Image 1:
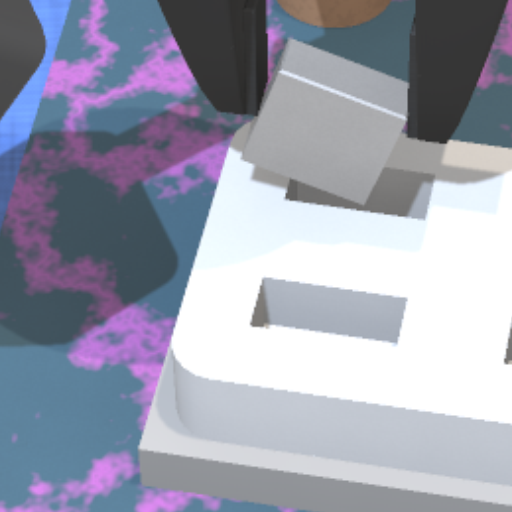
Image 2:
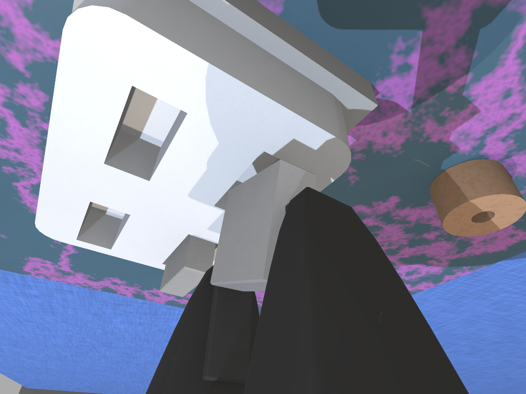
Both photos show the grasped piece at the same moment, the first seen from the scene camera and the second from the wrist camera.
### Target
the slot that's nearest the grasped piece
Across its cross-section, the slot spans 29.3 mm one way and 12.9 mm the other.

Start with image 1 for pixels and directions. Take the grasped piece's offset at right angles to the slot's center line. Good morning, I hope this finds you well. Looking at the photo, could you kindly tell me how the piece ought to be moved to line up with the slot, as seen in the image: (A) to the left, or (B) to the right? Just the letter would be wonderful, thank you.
B
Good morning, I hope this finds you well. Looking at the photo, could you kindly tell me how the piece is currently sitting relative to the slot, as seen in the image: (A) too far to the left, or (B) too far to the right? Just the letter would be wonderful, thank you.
A
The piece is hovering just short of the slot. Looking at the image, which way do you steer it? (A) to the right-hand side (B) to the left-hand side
A
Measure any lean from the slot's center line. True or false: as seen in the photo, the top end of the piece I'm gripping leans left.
False
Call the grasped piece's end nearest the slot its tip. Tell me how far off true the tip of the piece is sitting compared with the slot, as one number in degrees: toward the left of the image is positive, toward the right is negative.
18°
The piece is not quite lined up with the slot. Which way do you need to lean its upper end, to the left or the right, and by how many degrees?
To the left, 18°
